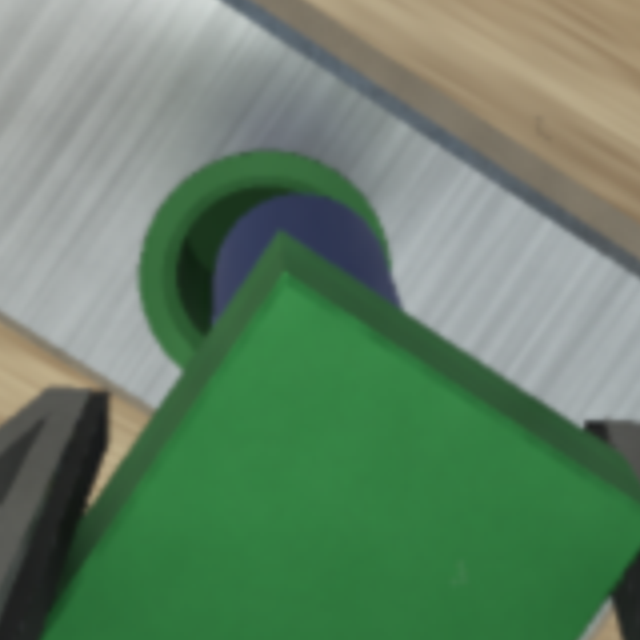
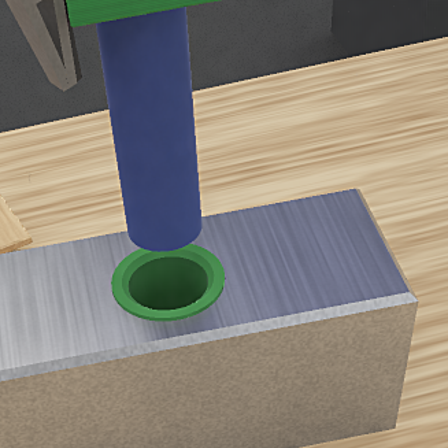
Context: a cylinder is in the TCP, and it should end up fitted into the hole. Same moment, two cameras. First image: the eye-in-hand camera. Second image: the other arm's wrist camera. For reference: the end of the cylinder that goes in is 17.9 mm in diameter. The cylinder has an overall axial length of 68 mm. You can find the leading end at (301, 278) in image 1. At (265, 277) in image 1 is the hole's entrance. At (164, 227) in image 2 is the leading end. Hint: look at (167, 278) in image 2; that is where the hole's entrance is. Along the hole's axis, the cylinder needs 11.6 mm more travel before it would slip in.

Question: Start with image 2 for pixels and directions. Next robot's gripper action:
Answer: Move the cylinder 4.7 mm to the near side. Then push it straight in.
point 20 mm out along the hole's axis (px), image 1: (270, 335)
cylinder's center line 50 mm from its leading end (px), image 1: (329, 471)
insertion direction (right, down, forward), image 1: [-0.06, -0.09, 0.99]
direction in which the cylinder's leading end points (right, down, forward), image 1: [-0.05, -0.08, 1.00]
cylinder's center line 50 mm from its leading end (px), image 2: (140, 16)
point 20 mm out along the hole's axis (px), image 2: (160, 210)
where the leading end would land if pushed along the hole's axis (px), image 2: (168, 265)
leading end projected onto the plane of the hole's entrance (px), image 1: (296, 248)
